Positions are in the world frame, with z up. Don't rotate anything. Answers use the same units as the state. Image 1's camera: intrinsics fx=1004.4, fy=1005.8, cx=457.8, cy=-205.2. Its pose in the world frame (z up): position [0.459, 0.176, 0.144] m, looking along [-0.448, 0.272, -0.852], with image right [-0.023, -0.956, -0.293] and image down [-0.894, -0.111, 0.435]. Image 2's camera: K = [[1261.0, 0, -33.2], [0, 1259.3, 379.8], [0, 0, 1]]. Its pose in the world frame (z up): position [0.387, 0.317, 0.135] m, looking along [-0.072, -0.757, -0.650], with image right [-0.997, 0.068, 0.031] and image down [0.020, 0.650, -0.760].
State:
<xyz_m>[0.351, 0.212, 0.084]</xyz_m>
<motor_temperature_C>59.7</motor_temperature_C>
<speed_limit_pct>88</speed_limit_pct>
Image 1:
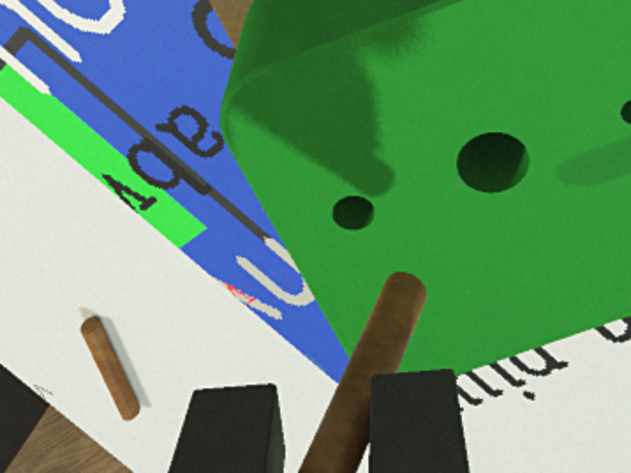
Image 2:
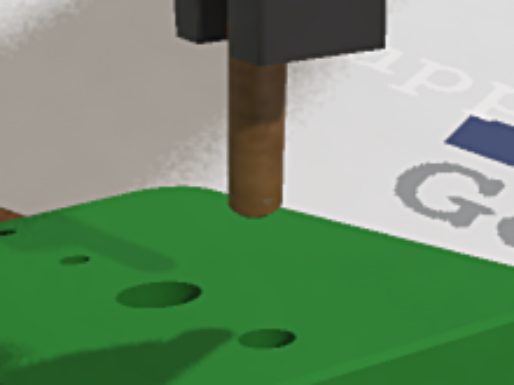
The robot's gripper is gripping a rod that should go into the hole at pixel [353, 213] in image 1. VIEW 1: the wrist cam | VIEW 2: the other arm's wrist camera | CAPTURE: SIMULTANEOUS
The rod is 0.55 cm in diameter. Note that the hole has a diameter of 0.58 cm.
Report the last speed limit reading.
88%
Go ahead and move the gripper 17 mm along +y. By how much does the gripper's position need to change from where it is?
[0.000, 0.017, 0.000]
